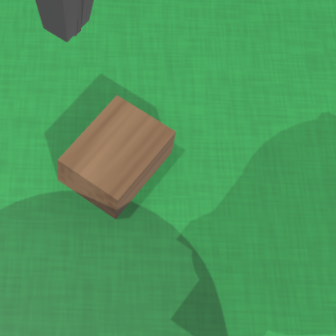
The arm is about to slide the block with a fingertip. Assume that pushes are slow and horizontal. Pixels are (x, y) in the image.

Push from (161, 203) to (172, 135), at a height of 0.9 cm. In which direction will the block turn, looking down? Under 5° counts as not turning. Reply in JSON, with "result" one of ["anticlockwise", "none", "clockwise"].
{"result": "anticlockwise"}
